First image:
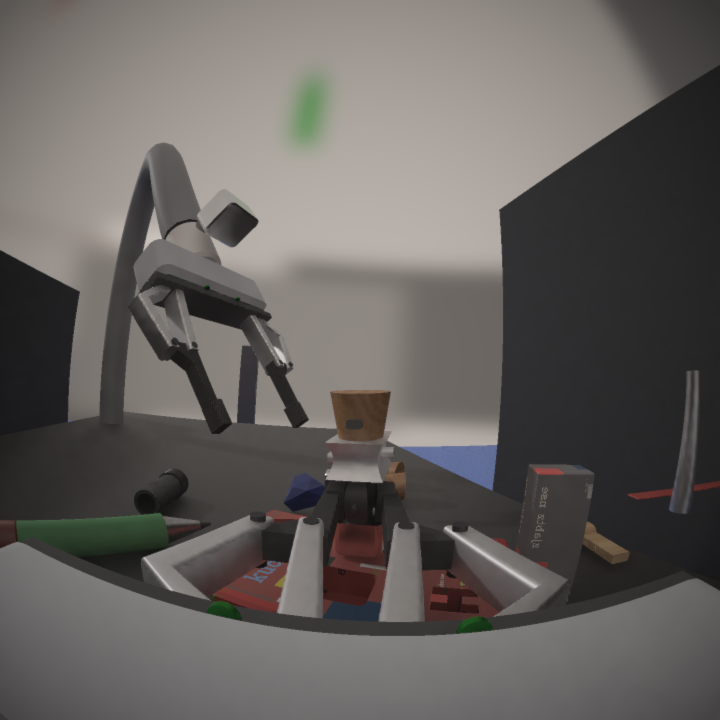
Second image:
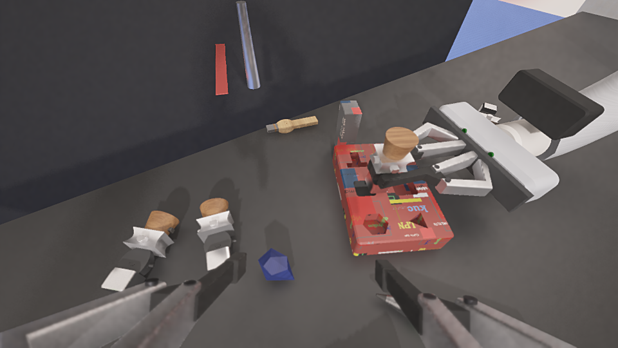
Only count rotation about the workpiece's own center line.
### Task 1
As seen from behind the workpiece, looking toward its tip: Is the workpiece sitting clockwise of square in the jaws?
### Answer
yes
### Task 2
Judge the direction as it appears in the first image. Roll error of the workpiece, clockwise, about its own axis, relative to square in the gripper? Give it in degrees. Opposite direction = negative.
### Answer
10
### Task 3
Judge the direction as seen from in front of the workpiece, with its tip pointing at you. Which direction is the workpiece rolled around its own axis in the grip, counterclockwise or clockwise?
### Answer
counterclockwise
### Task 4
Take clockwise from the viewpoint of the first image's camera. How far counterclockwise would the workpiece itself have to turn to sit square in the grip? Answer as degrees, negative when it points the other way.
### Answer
10
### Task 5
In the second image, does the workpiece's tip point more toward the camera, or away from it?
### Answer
away
